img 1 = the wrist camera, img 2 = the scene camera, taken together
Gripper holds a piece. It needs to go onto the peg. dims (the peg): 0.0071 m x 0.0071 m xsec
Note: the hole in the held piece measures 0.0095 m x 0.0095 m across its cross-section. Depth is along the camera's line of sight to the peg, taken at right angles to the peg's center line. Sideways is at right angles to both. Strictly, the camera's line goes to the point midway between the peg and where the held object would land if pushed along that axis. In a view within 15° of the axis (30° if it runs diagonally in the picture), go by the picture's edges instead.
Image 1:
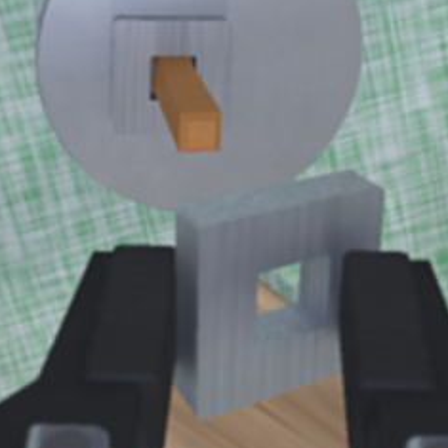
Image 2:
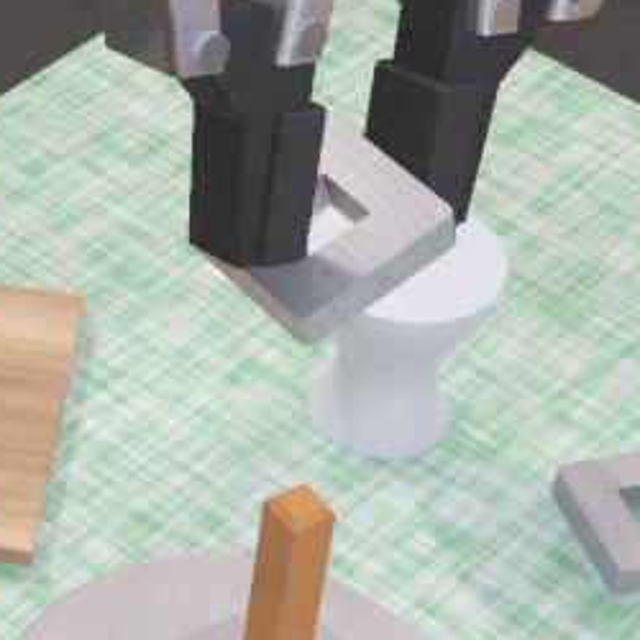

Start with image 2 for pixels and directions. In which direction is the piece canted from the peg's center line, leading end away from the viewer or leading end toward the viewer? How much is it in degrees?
Away, 11°
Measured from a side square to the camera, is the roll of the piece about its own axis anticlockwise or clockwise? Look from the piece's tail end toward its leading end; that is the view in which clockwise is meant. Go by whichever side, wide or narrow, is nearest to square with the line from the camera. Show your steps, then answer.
Across its leading end, its midline runs from (248, 297) to (398, 192)
Square to the camera, that would run from (229, 265) to (419, 223)
So it's rolled about 29° anticlockwise
Answer: Anticlockwise
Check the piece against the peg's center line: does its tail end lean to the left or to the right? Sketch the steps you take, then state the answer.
Leading end at (324, 244)
10 mm back along its center line: (312, 192)
If it were straight, that would be at (333, 183)
The difference has a component of 19.2 px to the left
At about 8.21 px/mm, that's 19.2 / 8.21 = 2.3 mm
Its tail end leans asin(2.3 / 10) = 13° that way, so its leading end points to the right
Answer: Left
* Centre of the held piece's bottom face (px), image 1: (266, 277)
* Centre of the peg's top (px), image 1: (201, 134)
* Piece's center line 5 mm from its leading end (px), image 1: (288, 297)
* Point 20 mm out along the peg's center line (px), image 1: (224, 179)
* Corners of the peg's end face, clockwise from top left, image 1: (188, 122), (215, 121), (214, 147), (187, 148)
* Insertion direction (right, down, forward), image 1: [-0.21, -0.26, 0.94]
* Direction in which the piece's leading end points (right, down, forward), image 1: [-0.49, -0.27, 0.83]
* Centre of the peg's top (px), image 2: (300, 501)
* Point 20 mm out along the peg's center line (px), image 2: (317, 396)
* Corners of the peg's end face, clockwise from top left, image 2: (276, 497), (304, 485), (324, 506), (296, 518)
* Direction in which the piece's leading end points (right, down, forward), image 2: [0.26, 0.61, 0.75]
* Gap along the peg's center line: 44.6 mm
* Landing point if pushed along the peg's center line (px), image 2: (286, 490)
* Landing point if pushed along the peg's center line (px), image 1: (203, 149)
